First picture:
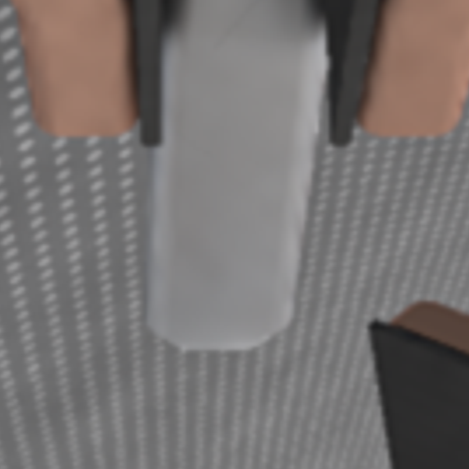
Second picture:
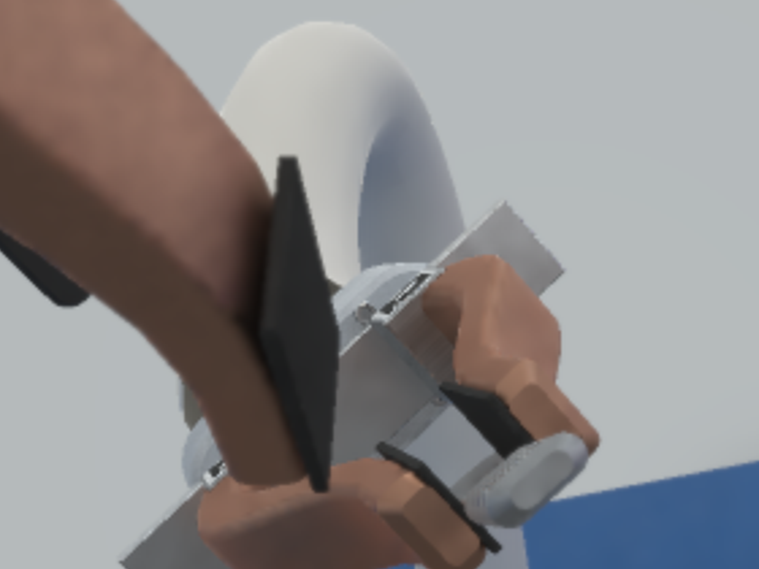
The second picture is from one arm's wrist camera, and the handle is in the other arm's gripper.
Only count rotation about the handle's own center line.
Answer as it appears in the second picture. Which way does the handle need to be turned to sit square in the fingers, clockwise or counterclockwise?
Counterclockwise
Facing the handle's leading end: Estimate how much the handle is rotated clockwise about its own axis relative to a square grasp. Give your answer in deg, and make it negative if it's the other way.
2.6
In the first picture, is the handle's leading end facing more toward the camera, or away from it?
Away
